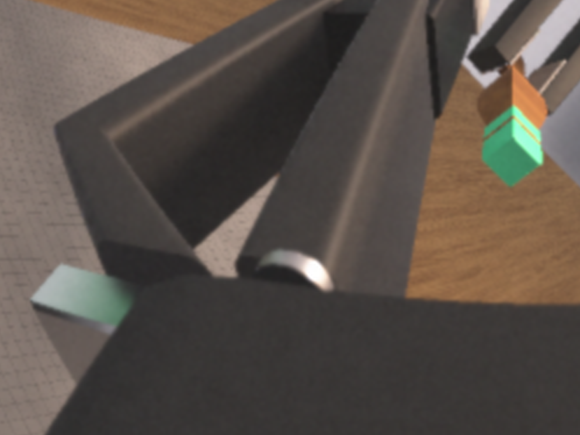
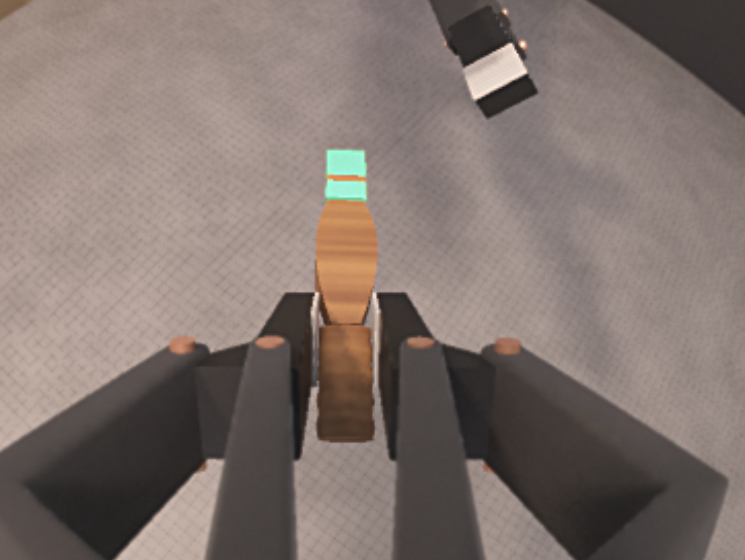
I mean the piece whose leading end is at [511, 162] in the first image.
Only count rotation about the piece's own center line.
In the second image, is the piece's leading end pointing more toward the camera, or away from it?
away

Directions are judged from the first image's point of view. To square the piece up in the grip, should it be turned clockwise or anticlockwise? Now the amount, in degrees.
clockwise, 3.3 degrees
